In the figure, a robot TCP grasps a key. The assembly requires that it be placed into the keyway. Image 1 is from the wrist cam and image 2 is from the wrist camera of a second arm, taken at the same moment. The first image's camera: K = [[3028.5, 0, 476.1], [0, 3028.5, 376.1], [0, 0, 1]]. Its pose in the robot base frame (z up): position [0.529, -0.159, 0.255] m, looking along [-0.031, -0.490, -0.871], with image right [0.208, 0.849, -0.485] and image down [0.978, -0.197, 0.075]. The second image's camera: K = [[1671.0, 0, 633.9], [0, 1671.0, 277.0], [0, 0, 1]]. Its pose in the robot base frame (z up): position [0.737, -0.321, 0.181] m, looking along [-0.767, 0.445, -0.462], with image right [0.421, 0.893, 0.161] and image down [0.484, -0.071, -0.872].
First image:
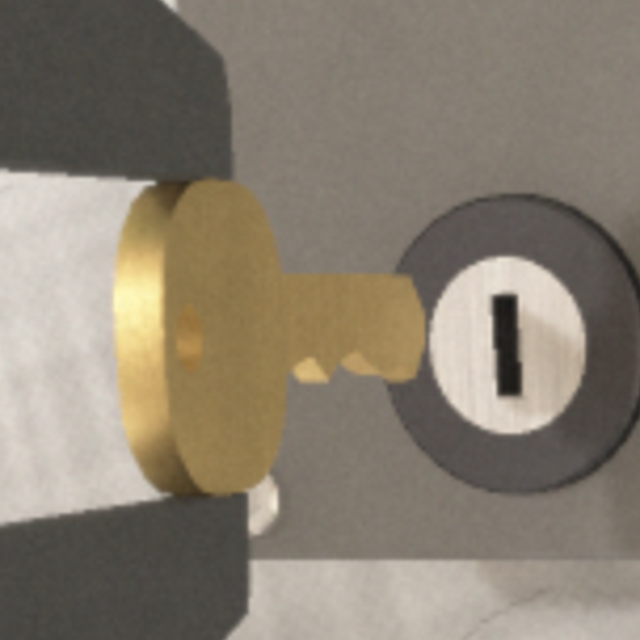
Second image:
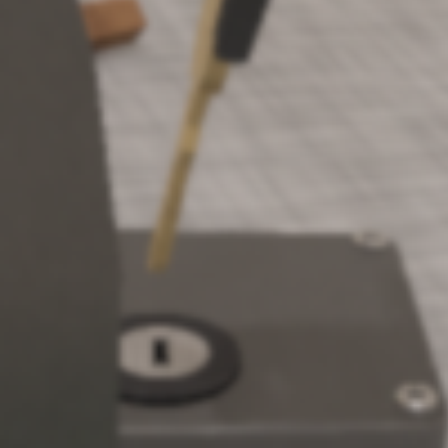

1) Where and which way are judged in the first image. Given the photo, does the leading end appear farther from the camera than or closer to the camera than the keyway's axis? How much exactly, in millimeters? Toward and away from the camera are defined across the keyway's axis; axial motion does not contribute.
farther, 0.8 mm
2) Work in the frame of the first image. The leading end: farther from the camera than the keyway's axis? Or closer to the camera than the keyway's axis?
farther
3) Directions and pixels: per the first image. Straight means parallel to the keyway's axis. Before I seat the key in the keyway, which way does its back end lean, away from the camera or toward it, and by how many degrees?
Toward the camera, by 11 degrees.
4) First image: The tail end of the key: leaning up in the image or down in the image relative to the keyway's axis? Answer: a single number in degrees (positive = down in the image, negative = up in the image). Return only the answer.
-1
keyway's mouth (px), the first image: (507, 345)
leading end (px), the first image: (411, 328)
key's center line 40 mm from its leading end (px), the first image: (201, 337)
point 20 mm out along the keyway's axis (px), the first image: (377, 363)
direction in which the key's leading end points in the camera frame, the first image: [0.31, -0.03, 0.95]
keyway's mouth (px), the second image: (160, 351)
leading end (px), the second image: (155, 268)
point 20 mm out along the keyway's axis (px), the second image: (164, 233)
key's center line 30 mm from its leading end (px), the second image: (203, 82)
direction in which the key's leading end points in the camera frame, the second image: [-0.33, 0.87, 0.36]
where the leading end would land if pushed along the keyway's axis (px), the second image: (153, 344)
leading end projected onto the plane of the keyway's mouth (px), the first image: (494, 318)
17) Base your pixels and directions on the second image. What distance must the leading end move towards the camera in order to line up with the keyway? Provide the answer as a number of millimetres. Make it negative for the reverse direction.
2.2
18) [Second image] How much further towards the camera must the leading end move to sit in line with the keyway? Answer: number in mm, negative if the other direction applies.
2.2
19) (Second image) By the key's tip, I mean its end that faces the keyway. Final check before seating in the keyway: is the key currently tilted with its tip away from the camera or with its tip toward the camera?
It is tilted with its tip 3° toward the camera.
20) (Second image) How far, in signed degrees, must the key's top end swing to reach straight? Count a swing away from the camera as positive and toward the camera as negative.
-3°
